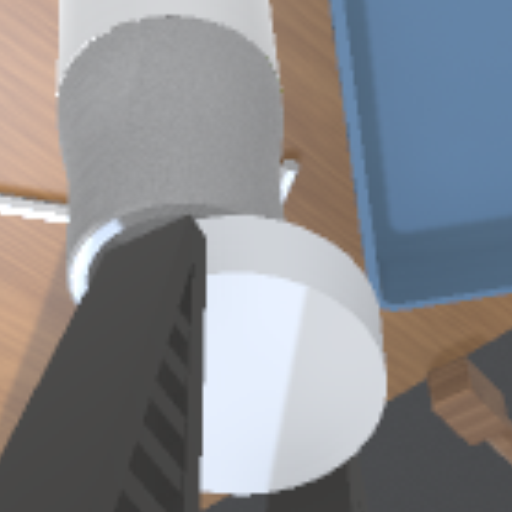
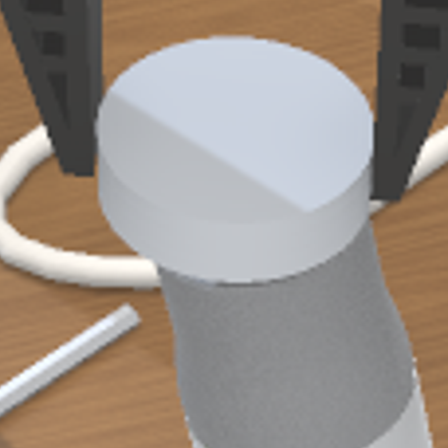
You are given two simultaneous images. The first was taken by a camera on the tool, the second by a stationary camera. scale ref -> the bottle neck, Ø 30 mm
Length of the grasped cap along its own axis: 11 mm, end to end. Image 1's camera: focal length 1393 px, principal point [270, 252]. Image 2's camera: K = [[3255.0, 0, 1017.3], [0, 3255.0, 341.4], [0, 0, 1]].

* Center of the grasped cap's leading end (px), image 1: [239, 329]
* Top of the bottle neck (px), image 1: [179, 279]
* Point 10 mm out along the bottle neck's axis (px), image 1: [182, 338]
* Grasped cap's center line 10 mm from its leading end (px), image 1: [237, 384]
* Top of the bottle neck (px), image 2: [256, 213]
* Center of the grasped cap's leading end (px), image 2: [236, 188]
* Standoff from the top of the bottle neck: 12.7 mm
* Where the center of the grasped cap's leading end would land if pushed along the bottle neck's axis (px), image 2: [253, 255]
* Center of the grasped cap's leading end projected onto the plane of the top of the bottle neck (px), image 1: [232, 254]

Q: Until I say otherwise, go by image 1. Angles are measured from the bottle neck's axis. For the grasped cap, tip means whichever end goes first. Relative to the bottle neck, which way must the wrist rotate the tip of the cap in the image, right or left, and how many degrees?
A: Left, 4 degrees

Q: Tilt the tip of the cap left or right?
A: Left

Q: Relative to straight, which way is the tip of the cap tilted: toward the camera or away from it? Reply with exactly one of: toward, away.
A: away

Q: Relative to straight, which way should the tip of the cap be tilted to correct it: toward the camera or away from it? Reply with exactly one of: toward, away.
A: toward

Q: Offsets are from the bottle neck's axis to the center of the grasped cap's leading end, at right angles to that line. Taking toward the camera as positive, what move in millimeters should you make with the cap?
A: -4.1 mm

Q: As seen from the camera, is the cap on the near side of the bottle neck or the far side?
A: near

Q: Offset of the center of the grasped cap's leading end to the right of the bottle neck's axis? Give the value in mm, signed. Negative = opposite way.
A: +7.2
